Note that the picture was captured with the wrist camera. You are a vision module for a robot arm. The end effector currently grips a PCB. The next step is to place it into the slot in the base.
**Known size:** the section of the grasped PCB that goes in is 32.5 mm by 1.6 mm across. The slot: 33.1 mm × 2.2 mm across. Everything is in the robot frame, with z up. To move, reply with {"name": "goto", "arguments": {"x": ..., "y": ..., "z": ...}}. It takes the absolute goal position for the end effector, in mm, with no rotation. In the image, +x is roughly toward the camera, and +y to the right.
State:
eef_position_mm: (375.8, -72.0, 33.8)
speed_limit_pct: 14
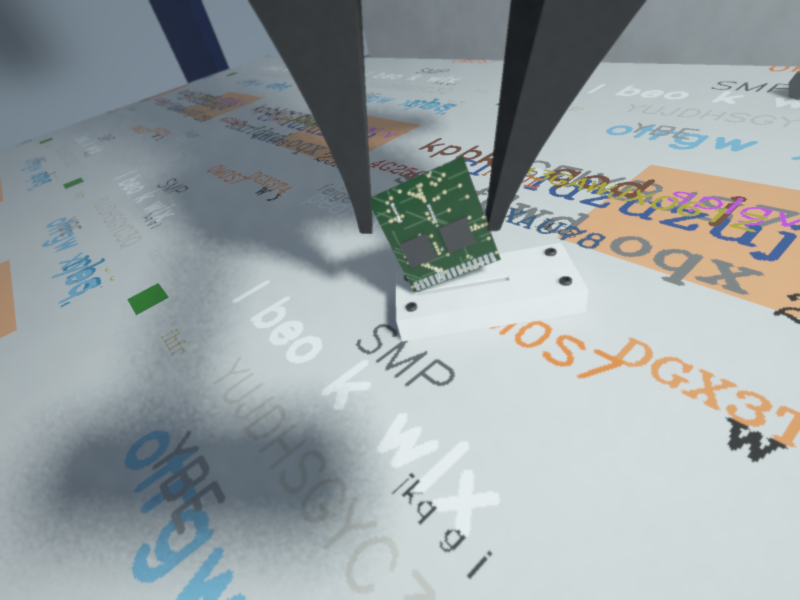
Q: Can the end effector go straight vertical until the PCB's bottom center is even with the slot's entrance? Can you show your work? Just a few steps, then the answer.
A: Now at (375.8, -72.0, 33.8)
Move by (0.0, 0.0, -5.1)
x: 375.8 + 0.0 = 375.8
y: -72.0 + 0.0 = -72.0
z: 33.8 - 5.1 = 28.7
So: {"name": "goto", "arguments": {"x": 375.8, "y": -72.0, "z": 28.7}}

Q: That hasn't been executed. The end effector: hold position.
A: {"name": "goto", "arguments": {"x": 375.8, "y": -72.0, "z": 33.8}}
